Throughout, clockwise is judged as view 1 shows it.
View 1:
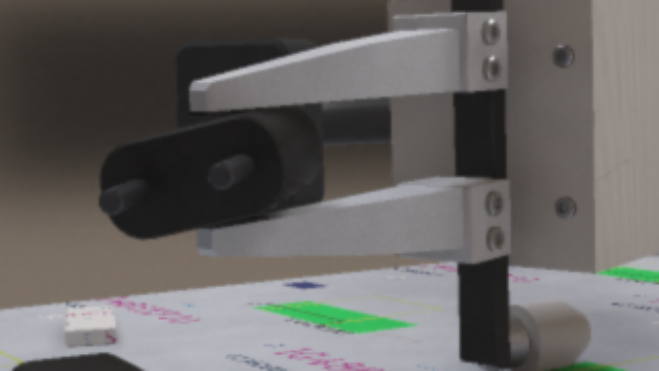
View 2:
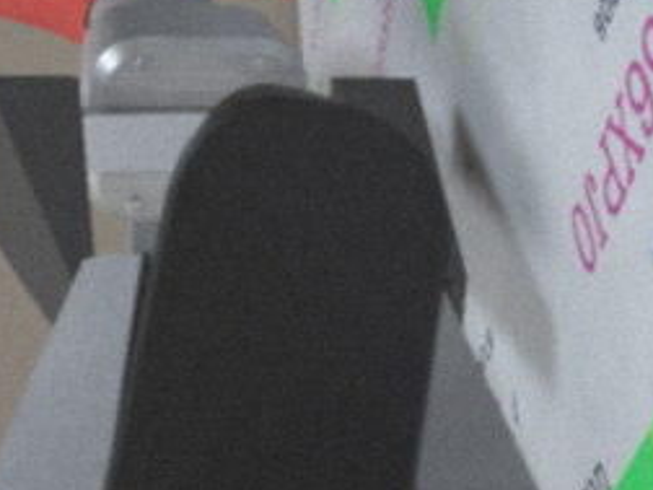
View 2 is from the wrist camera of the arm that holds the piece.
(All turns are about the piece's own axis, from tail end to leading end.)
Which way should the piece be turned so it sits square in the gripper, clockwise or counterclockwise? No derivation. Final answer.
Clockwise
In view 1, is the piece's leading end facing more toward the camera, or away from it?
Toward
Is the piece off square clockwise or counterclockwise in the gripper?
Counterclockwise
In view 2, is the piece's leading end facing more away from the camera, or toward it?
Away
